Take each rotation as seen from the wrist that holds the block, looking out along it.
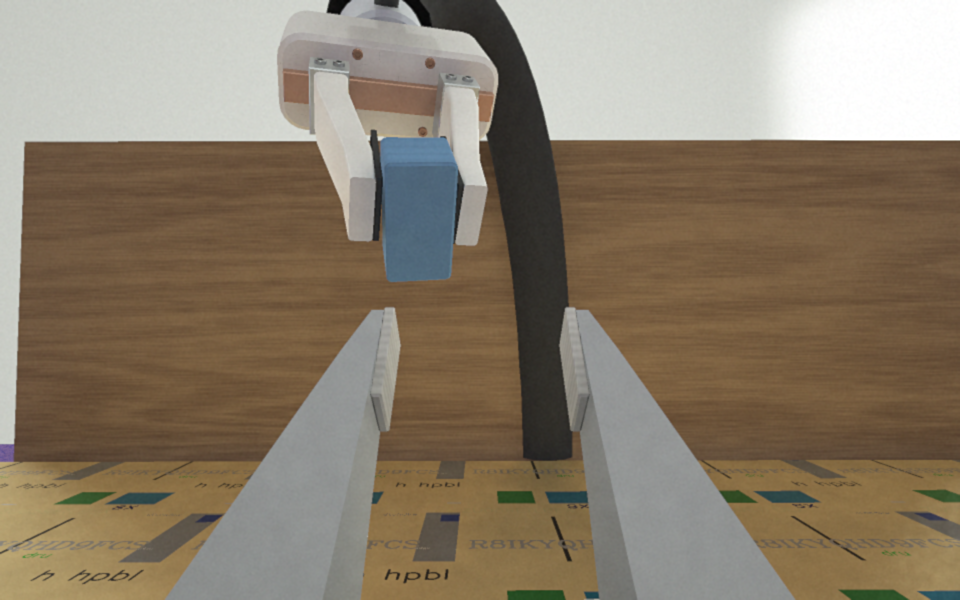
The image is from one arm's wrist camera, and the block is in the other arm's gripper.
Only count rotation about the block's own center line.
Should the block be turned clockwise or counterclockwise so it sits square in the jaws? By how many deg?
Counterclockwise, 5°
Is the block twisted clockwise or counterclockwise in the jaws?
Clockwise
